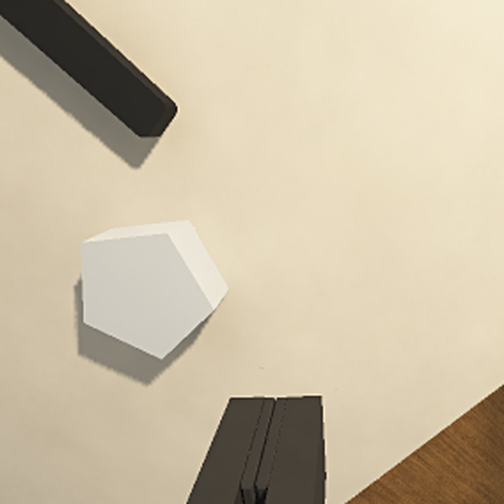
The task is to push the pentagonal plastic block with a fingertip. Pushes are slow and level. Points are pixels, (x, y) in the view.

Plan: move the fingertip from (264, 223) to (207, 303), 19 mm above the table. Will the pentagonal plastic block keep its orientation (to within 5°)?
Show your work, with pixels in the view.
In the view, it goes mostly down.
The center of mass is at (154, 285).
The push's line passes right of the center of mass.
Pushing down, right of the center of mass, turns it clockwise.
Answer: No
